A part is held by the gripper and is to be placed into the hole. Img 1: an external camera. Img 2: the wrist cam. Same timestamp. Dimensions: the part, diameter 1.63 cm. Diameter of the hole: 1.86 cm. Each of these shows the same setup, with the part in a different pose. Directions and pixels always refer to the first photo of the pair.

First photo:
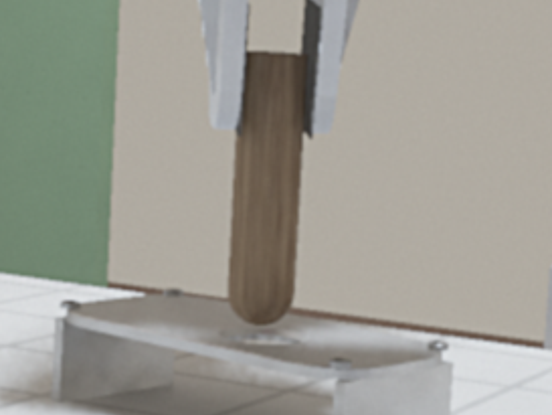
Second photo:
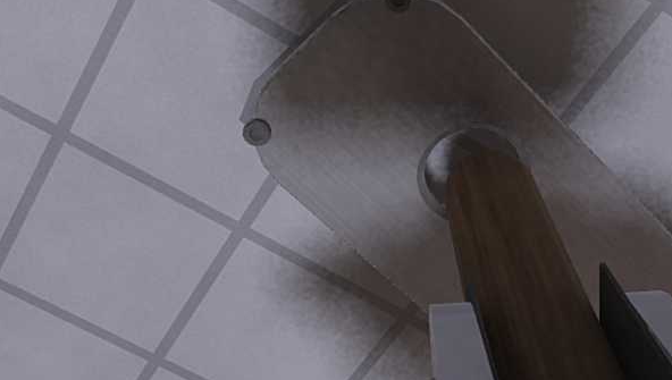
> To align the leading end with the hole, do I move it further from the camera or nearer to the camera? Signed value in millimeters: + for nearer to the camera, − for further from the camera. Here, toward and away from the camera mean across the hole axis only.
-1.5
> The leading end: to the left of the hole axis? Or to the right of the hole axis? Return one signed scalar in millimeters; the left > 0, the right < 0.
1.3
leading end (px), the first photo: [259, 324]
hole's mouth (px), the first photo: [264, 335]
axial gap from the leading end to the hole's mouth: 2.9 mm

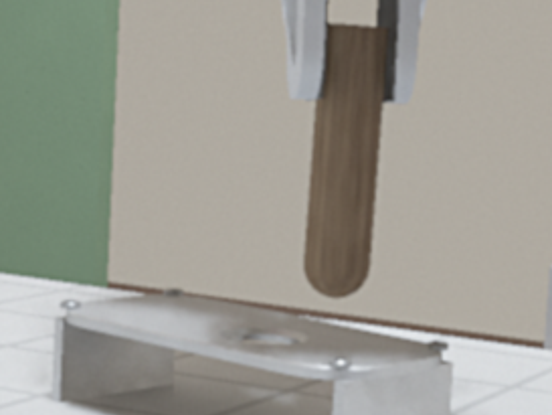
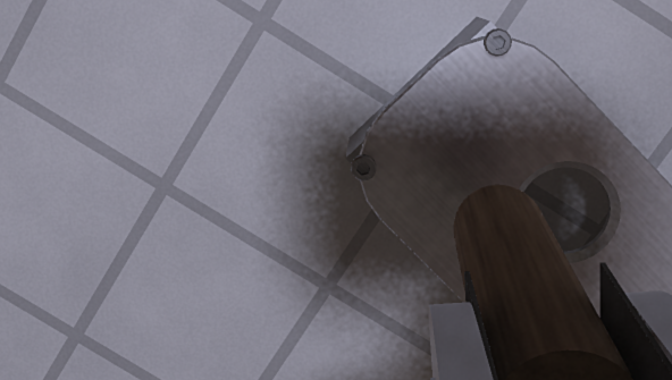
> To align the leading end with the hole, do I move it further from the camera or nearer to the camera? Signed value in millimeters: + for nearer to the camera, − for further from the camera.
-1.4
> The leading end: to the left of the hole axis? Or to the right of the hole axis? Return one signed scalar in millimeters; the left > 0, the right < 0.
-16.4
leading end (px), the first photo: [334, 297]
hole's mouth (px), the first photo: [264, 335]
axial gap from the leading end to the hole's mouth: 10.4 mm

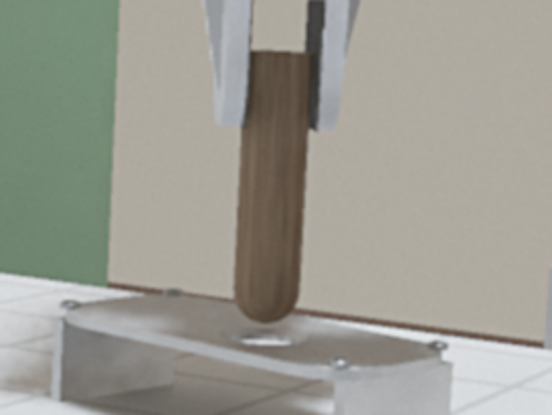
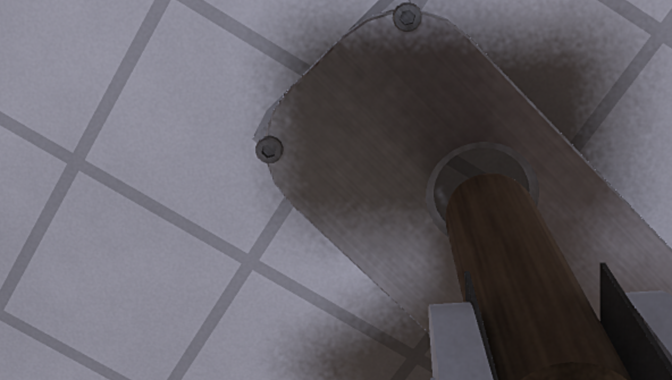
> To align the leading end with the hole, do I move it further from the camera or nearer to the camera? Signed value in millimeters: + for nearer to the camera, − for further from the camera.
0.0
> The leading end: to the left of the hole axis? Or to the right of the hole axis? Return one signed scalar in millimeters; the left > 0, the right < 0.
0.0
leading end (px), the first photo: [264, 322]
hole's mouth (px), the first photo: [264, 335]
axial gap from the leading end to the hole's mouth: 3.2 mm

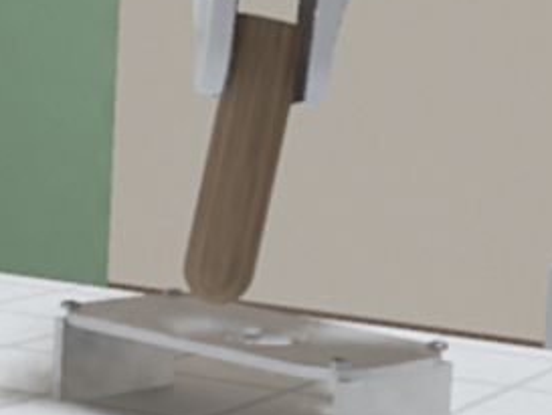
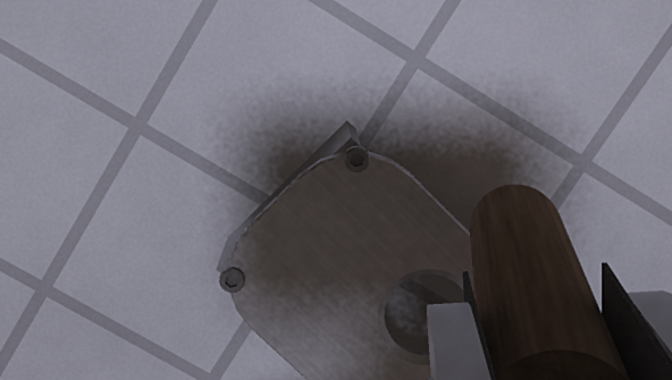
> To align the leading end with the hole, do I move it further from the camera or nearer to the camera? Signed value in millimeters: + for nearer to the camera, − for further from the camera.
-26.7
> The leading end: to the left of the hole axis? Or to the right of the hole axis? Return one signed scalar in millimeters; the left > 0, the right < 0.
12.6
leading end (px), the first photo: [211, 303]
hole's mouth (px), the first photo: [264, 335]
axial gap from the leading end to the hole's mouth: 11.7 mm
